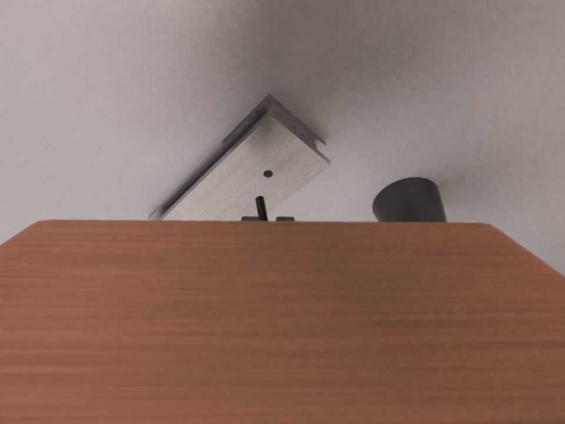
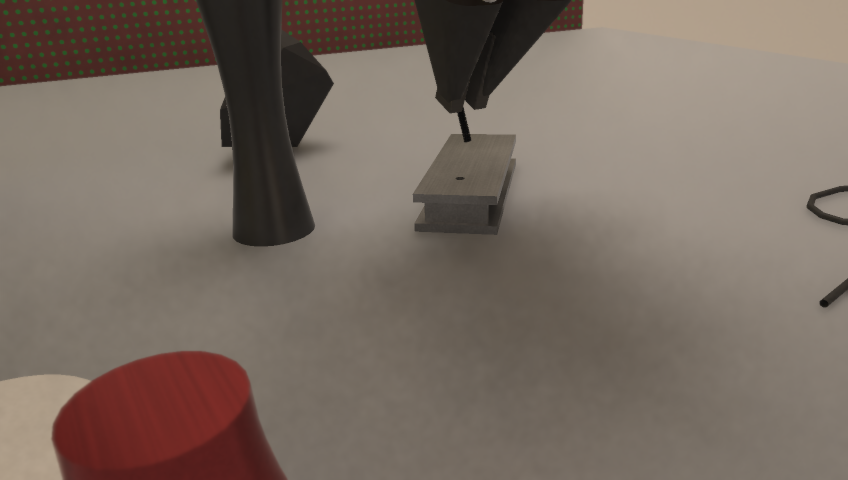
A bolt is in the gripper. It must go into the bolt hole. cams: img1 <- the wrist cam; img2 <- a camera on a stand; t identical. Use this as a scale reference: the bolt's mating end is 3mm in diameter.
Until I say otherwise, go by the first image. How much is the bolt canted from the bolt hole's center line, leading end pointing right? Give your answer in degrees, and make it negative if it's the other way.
-7
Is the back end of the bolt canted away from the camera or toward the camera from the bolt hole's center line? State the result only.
away
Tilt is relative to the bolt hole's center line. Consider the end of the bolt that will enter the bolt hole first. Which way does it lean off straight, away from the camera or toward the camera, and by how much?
Toward the camera, 11°
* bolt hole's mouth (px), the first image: (268, 173)
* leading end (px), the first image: (259, 198)
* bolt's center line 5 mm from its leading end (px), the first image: (261, 210)
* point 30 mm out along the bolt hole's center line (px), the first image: (270, 238)
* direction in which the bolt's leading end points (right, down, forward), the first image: [-0.17, -0.82, 0.55]
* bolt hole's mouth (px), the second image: (460, 178)
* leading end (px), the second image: (467, 141)
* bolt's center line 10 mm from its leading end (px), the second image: (461, 114)
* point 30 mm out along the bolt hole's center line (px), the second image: (458, 96)
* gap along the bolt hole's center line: 13.6 mm
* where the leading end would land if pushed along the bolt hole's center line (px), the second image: (468, 177)
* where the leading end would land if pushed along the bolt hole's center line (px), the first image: (259, 171)
